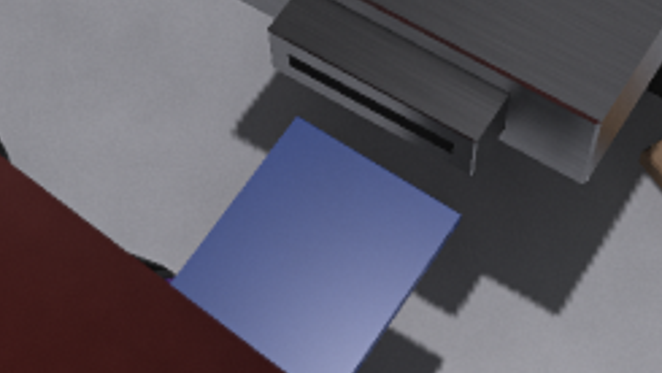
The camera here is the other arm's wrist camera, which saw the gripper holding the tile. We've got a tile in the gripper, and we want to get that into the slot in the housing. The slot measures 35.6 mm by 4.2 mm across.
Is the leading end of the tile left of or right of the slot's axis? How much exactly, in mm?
right, 8.1 mm

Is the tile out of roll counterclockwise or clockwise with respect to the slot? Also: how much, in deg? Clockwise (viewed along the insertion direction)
clockwise, 2°

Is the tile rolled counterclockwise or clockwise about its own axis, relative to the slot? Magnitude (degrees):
clockwise, 2°

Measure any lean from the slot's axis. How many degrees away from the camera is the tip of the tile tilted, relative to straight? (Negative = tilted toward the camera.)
-4°

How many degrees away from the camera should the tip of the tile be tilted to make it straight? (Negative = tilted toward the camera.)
4°

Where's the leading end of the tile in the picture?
[378, 168]

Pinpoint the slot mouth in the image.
[369, 103]

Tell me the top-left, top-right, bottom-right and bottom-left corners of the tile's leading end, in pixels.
[297, 115], [461, 214], [460, 222], [298, 124]

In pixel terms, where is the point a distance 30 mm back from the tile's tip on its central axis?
[283, 300]

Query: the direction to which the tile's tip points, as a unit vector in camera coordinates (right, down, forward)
[0.54, -0.78, 0.32]

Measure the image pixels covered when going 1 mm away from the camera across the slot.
2.3

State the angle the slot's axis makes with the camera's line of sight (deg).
65°

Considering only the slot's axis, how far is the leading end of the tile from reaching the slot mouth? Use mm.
9.9 mm

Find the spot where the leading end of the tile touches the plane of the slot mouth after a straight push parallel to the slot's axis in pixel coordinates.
[406, 128]
